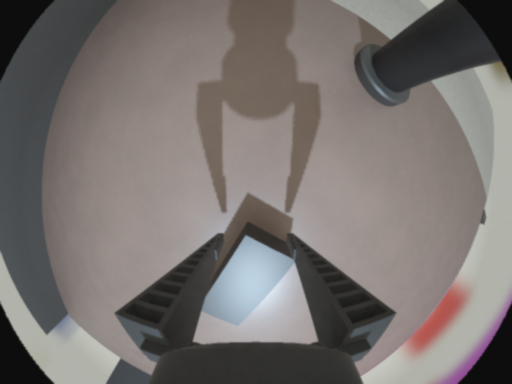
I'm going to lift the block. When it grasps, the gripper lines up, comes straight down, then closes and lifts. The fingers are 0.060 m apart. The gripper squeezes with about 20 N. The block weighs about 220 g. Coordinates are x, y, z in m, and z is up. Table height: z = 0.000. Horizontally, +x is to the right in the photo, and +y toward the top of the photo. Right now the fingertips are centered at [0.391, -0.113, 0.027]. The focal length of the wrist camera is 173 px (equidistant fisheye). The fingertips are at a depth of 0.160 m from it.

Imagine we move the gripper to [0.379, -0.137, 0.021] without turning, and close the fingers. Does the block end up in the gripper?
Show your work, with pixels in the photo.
Open fingertips: [215, 255] and [273, 256]
Their height above the table: 0.021 m
Way in: a finger hits the block at [276, 260].
Answer: No

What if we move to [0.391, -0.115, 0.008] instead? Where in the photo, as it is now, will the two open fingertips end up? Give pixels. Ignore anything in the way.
[227, 232] and [283, 232]
